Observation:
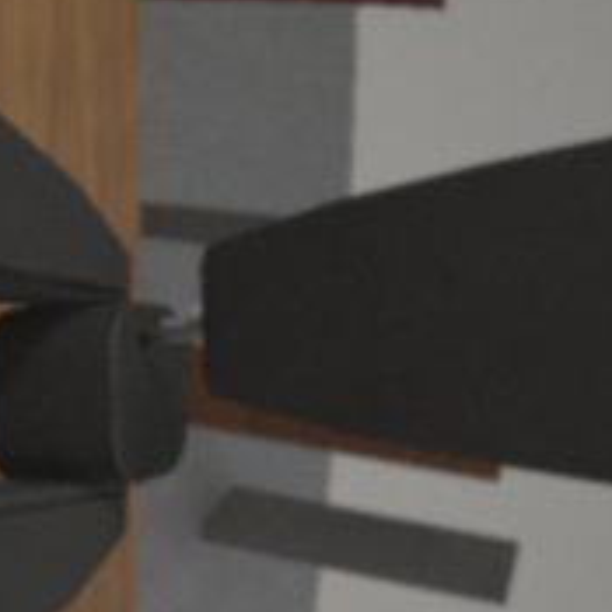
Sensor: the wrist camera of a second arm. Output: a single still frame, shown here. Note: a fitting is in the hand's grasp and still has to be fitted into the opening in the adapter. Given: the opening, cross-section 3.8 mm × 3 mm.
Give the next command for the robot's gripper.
Tilt the fitting's tail end 12° to the far side, pivoting on its tip. Twist it 3° counterclockwise, as seen from its tail end. Move the fitting 1.9 mm toward the bottom of the picture and 1.9 mm to the far side. Then push it straight in.
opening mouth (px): (145, 343)
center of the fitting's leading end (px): (169, 327)
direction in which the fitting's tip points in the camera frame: [-0.76, 0.00, 0.65]
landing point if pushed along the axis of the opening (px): (139, 328)
